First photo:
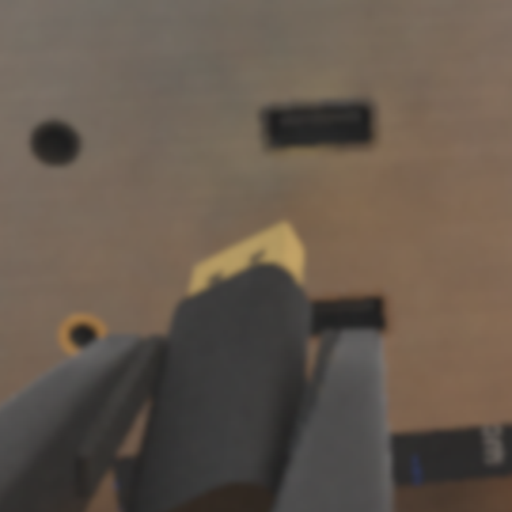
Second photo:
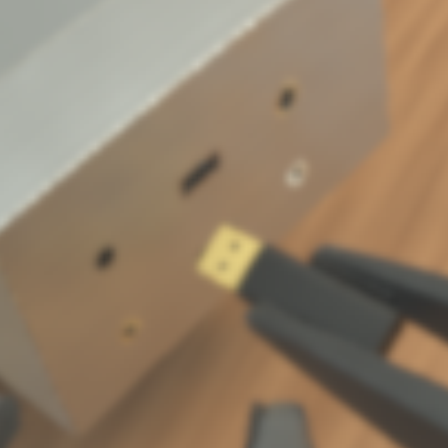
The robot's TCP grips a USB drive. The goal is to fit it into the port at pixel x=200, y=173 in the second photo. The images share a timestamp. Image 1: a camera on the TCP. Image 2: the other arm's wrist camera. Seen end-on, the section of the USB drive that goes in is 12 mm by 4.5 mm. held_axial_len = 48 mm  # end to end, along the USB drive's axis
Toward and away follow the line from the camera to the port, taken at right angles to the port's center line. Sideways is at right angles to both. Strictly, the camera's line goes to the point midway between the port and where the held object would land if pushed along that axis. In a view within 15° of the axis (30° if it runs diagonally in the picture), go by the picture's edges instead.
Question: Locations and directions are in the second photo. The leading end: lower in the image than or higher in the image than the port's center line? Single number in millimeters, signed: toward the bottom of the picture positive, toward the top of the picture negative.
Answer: +13.9
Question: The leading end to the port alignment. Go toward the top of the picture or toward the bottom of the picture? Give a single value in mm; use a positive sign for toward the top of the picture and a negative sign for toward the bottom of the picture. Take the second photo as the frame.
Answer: +13.9
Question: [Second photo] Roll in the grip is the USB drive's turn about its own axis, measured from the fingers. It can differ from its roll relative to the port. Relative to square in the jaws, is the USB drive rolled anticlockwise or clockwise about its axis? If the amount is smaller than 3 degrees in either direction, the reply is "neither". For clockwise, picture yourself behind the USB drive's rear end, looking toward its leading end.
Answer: anticlockwise
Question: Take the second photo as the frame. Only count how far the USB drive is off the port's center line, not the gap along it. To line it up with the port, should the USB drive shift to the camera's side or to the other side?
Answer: the camera's side
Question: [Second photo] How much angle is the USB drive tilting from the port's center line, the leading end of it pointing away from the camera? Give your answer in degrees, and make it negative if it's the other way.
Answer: -5
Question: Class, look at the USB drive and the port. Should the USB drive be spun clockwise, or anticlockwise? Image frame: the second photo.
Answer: clockwise
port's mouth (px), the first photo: (320, 126)
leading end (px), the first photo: (249, 257)
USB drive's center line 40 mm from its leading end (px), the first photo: (216, 482)
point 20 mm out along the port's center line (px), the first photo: (305, 189)
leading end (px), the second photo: (212, 248)
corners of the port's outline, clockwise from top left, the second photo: (180, 181), (217, 149), (220, 165), (184, 197)
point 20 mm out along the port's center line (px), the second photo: (266, 208)
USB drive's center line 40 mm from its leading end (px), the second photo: (357, 326)
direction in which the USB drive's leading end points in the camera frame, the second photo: [-0.85, -0.38, 0.38]
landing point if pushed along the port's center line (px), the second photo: (185, 233)
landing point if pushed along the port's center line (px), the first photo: (259, 226)
